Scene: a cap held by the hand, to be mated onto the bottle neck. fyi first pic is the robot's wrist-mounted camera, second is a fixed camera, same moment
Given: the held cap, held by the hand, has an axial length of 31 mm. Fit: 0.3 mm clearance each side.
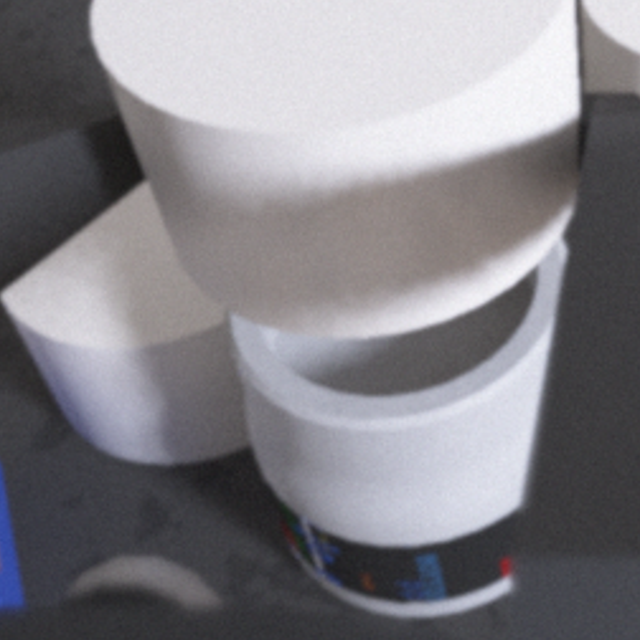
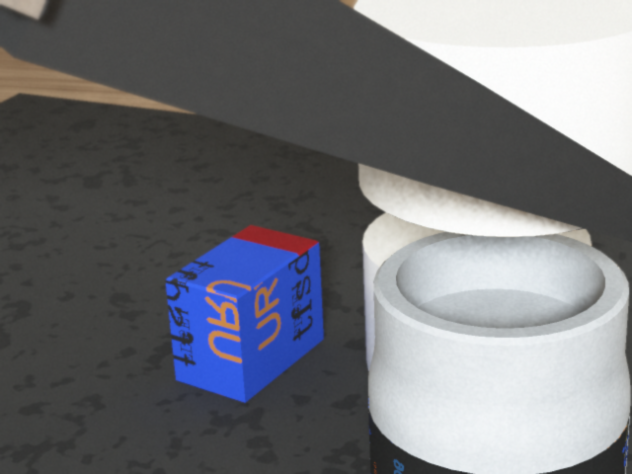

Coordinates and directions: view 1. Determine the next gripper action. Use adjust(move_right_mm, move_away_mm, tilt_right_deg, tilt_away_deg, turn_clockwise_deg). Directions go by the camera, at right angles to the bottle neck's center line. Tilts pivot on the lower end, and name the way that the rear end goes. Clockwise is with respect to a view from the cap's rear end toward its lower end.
adjust(0.0, -0.1, 0, 0, 0)
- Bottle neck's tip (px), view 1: (398, 277)
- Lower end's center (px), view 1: (378, 175)
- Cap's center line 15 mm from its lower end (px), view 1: (360, 85)
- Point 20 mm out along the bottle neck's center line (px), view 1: (378, 174)
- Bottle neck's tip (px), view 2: (499, 277)
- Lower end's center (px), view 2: (502, 177)
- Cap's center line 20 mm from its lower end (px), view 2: (504, 68)
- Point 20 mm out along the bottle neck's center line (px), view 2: (501, 176)
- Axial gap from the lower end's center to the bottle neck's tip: 19.7 mm
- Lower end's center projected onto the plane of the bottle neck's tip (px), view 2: (500, 277)
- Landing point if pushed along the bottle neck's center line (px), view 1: (398, 277)
